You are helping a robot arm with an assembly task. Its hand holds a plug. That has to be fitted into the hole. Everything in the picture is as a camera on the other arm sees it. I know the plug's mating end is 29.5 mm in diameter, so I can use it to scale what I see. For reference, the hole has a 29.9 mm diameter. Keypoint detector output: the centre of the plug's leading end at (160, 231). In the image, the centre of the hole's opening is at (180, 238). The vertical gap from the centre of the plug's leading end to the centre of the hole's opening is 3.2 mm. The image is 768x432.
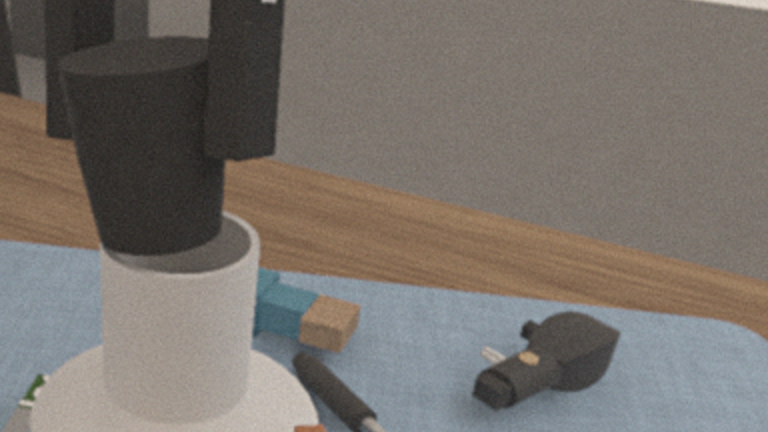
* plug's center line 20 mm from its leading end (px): (150, 134)
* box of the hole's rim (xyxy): [108, 207, 251, 274]
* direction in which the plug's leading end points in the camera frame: [0.09, 0.87, 0.49]
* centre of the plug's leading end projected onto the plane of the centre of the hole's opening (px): (160, 244)
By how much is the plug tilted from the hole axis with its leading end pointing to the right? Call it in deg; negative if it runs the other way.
7
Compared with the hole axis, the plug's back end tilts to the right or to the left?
left
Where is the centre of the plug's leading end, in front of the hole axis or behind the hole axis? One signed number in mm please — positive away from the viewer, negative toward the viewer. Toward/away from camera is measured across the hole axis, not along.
-2.9
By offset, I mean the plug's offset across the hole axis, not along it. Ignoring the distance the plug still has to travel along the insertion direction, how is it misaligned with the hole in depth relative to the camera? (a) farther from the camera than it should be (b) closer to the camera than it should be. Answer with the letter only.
b
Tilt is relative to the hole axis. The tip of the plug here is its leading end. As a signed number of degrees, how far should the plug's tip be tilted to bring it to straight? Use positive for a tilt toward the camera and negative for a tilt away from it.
-5°
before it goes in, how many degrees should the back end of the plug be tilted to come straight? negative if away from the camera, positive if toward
+5°
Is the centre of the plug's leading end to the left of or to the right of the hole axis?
left
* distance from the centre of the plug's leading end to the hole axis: 5.0 mm
